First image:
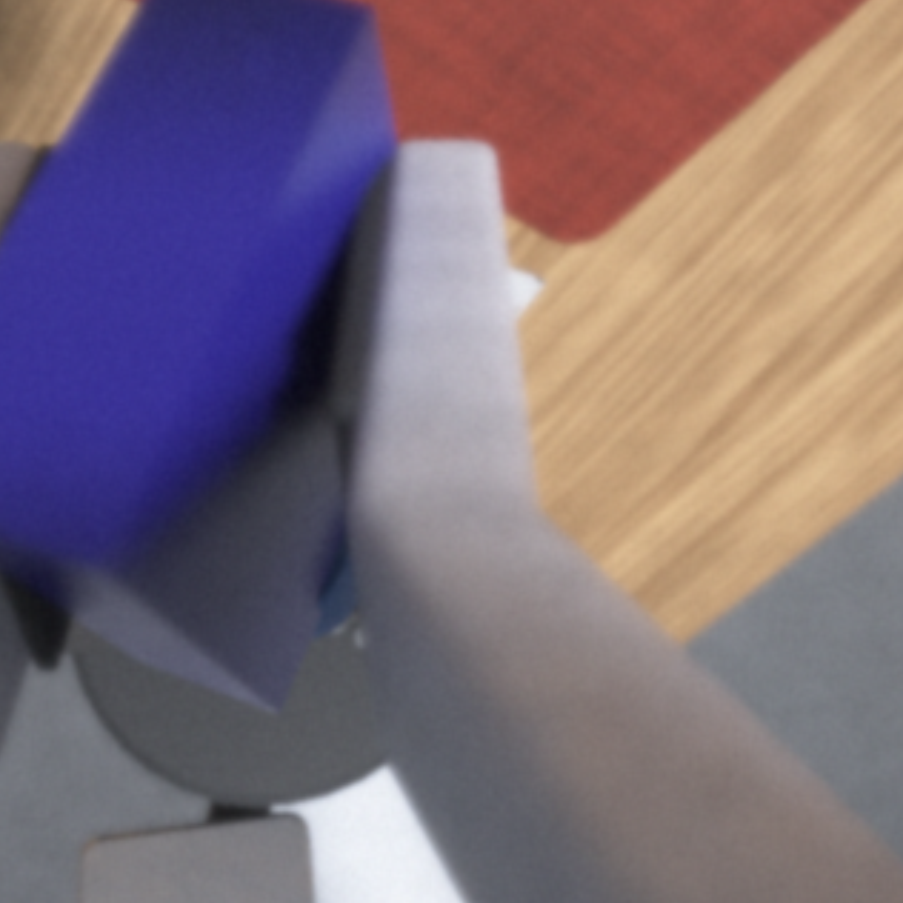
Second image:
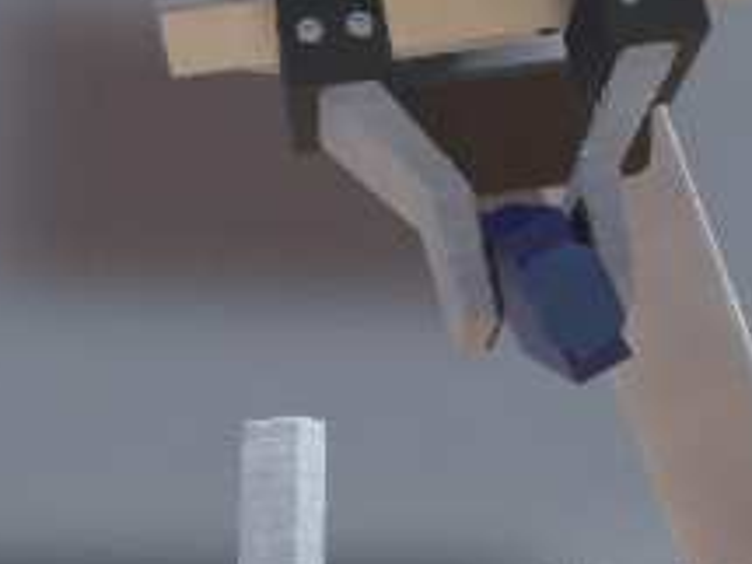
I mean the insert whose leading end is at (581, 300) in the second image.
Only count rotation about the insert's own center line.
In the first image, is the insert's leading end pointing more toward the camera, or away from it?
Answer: Away
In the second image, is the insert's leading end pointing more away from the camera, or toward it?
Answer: Toward
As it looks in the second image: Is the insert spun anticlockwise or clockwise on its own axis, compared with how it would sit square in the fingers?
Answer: Anticlockwise
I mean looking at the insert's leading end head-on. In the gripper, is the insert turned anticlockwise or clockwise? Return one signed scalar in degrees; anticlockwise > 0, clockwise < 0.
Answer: 19.7
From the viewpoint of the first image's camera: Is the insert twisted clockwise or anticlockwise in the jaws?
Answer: Clockwise
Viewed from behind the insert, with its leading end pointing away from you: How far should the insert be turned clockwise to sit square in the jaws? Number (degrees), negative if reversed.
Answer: -19.7
